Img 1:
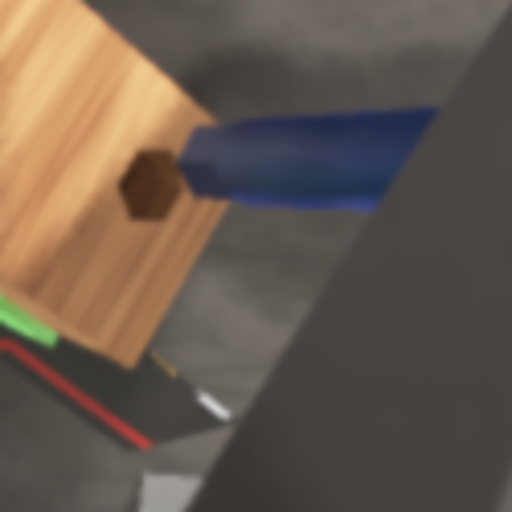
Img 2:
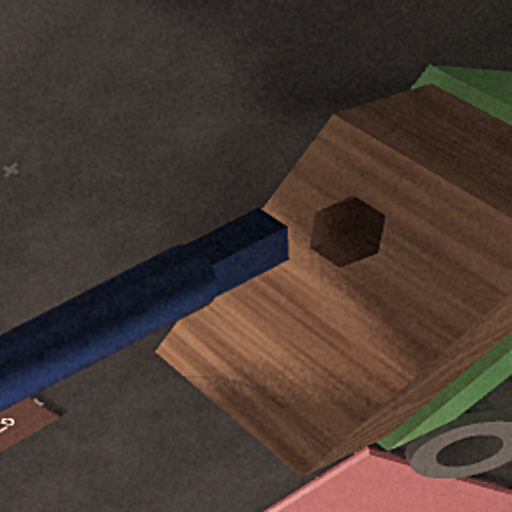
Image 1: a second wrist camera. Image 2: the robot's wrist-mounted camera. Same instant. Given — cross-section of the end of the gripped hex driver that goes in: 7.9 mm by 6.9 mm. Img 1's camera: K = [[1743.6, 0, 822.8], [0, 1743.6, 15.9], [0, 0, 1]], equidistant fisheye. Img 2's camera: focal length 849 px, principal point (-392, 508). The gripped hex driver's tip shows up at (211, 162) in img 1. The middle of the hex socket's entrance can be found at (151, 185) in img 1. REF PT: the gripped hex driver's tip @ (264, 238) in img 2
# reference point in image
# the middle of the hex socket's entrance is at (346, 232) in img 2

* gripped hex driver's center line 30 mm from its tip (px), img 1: (359, 160)
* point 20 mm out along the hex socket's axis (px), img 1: (272, 225)
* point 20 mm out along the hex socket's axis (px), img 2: (221, 278)
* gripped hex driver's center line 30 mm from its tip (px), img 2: (35, 355)
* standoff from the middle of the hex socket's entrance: 8.1 mm
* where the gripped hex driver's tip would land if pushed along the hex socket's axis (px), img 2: (312, 220)
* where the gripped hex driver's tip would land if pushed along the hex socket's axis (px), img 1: (164, 148)
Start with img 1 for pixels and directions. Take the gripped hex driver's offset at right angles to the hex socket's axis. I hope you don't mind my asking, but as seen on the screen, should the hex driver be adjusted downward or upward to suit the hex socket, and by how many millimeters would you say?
Downward, 3.8 mm
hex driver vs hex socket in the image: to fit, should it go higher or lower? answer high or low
low
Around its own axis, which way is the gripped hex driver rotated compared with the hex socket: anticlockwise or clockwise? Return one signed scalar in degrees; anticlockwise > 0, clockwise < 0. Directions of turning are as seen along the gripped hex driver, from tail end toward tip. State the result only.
2
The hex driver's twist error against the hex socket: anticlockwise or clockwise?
The twist error is anticlockwise.
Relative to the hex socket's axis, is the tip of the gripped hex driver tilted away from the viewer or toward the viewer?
away
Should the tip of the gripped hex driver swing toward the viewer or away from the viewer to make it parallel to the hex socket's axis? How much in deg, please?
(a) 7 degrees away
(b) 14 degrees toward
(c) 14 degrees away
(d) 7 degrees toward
b
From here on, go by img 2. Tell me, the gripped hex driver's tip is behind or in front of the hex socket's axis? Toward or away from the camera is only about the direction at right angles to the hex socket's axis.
behind
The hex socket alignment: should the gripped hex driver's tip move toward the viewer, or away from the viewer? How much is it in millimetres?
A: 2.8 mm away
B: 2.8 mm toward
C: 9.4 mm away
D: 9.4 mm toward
B
